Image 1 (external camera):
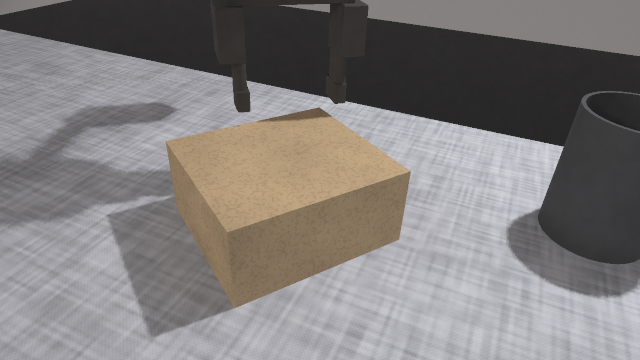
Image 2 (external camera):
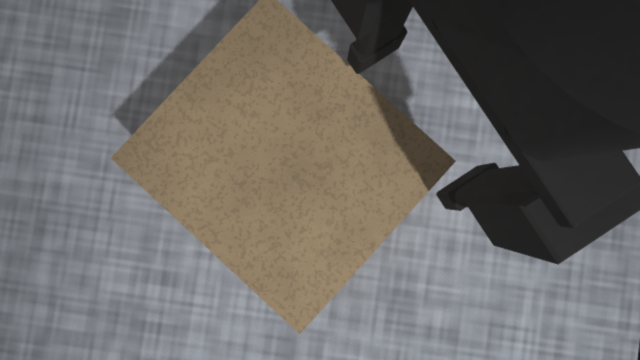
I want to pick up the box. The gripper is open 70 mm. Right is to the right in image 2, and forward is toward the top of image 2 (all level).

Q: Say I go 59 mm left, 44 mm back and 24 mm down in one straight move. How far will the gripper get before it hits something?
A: About 39 mm
